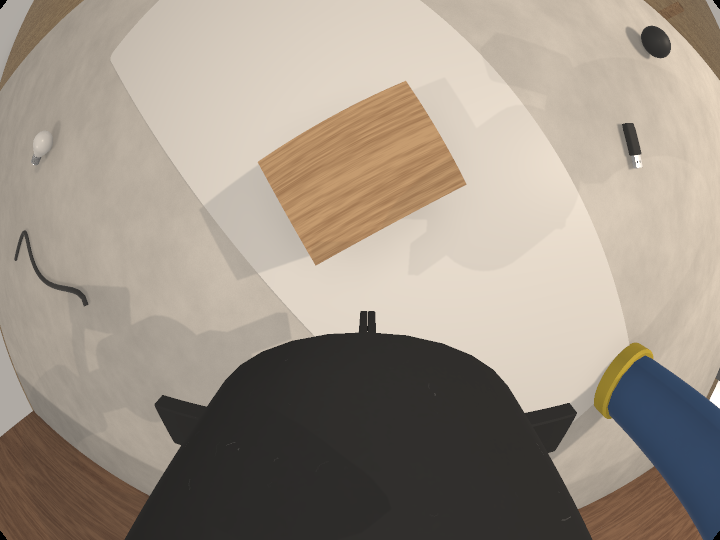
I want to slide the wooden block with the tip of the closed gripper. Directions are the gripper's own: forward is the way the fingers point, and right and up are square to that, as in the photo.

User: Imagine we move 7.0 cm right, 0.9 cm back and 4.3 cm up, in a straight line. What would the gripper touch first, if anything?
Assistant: Nothing
